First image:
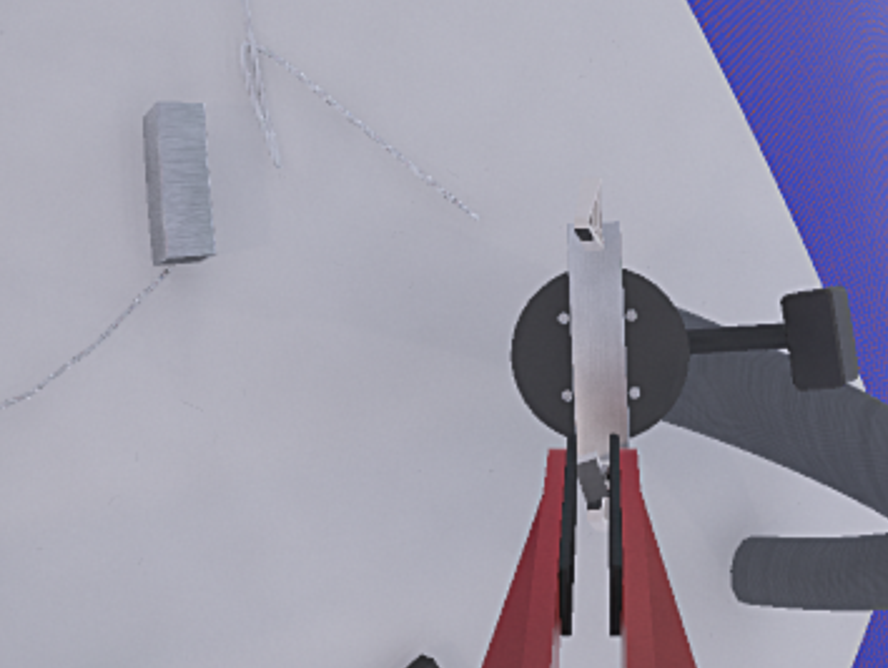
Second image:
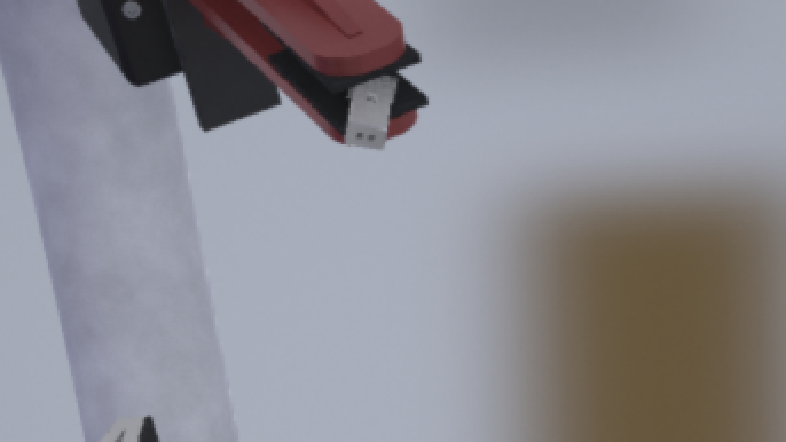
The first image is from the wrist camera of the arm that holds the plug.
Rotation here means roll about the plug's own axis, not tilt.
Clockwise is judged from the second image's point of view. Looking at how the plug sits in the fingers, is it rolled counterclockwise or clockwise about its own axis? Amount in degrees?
clockwise, 20 degrees

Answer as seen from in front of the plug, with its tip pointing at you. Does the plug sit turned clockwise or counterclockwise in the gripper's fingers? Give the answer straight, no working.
clockwise

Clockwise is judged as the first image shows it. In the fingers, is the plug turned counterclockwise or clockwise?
counterclockwise
